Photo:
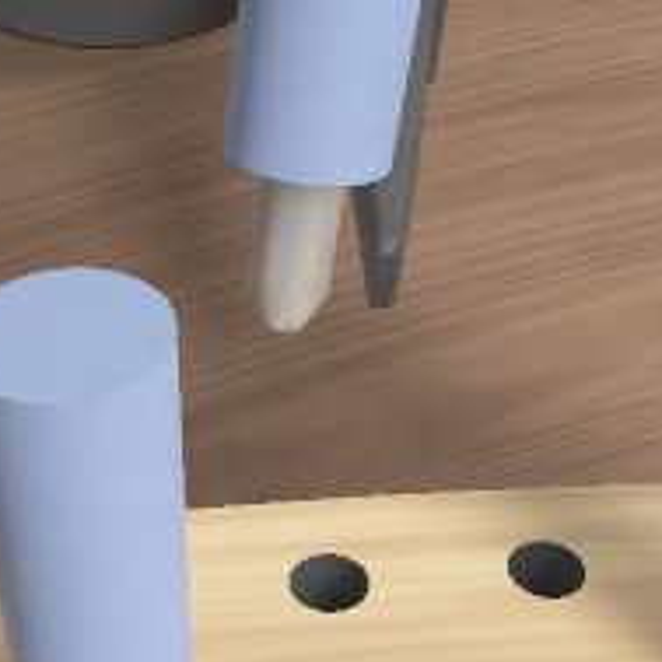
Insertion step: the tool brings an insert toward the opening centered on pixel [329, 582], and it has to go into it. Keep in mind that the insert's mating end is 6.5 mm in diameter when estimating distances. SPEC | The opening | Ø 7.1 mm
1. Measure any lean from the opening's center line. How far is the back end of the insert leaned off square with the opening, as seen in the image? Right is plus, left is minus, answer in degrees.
6°

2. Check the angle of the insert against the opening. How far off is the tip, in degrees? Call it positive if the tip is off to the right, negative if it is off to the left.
-6°

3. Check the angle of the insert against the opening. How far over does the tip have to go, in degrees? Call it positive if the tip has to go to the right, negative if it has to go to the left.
+6°

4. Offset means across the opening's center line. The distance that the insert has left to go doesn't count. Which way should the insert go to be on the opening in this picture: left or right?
right

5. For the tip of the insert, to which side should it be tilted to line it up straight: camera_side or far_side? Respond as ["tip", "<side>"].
["tip", "far_side"]

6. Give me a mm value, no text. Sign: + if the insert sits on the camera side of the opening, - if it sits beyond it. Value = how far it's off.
-9.8

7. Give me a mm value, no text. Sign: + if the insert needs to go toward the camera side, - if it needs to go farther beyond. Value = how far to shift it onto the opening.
9.8

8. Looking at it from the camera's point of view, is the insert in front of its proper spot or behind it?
behind
